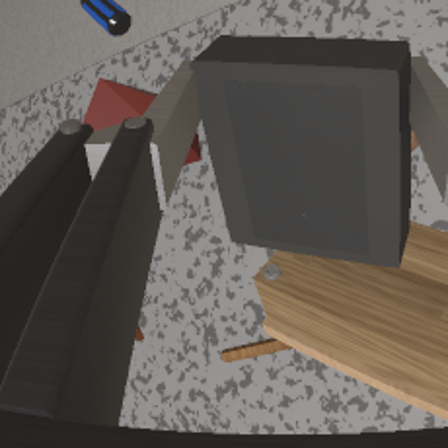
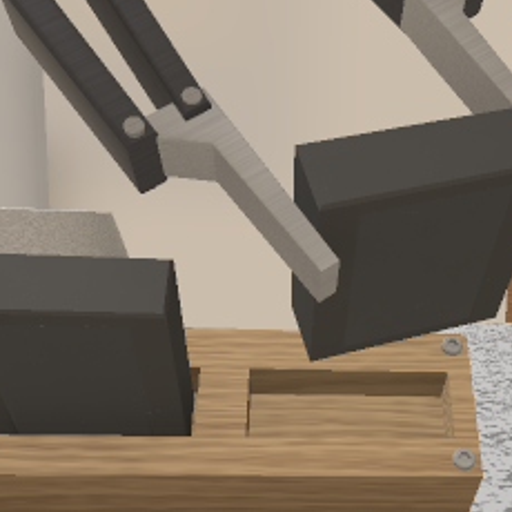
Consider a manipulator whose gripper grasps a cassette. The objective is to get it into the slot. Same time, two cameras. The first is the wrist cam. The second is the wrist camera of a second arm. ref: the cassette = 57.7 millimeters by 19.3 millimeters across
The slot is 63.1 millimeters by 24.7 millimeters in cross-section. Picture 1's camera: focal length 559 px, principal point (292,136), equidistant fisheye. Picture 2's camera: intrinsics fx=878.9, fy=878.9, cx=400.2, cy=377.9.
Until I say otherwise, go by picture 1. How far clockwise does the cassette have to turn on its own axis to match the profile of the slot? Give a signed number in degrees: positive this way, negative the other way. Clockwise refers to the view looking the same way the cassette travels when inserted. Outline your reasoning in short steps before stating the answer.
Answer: Across its leading end, its midline runs from (244,226) to (402,248)
Matched to the slot, that would run from (256,211) to (393,265)
So it's rolled about 17° counterclockwise
Final answer: 17
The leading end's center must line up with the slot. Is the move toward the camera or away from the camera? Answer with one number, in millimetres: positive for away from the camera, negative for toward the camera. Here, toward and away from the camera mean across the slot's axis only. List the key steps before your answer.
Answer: Picture 1: leading end at (320,237), slot at (377,263)
Picture 2: leading end at (394,313), slot at (351,403)
Let g be the gap along the axis, d the offset away from picture 1's camera, and s the offset to the right in picture 1
s ≈ -18.7 mm
In picture 1 it looks 10.8 mm out along the axis: 0.63 g + 0.78 d + 0.05 s = 10.8
In picture 2 it looks 28.0 mm out along the axis: 0.54 g - 0.6 d - 0.59 s = 28.0
Solving: g = 25.4 mm, d = -5.4 mm
Final answer: 5.4
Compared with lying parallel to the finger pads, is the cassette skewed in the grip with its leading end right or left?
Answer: Right
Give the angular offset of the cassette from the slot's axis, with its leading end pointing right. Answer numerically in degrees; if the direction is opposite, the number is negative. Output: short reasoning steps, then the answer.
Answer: Leading end at (320,237)
50 mm back along its center line: (305,109)
If it were straight, that would be at (295,118)
The difference has a component of 10.3 px right
At about 3.53 px/mm, that's 10.3 / 3.53 = 2.9 mm
Its rear end leans asin(2.9 / 50) = 3° that way, so its leading end points left
Final answer: -3
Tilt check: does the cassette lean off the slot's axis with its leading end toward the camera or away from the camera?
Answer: Toward
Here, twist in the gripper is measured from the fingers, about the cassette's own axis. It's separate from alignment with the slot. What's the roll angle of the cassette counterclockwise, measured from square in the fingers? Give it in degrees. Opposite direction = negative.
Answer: -19
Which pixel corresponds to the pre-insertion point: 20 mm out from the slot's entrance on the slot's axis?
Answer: (374,228)
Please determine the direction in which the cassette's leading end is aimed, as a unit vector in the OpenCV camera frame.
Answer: [0.11, 0.84, 0.54]
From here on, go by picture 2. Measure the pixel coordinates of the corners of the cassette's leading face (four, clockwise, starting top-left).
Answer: (295,309), (470,270), (491,317), (312,360)
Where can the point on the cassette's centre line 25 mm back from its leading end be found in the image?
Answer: (404,264)
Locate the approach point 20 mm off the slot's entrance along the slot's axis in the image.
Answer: (355,366)
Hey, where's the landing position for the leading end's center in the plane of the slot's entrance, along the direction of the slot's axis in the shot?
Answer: (386,362)
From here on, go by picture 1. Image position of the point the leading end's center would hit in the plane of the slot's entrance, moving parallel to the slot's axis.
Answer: (329,282)
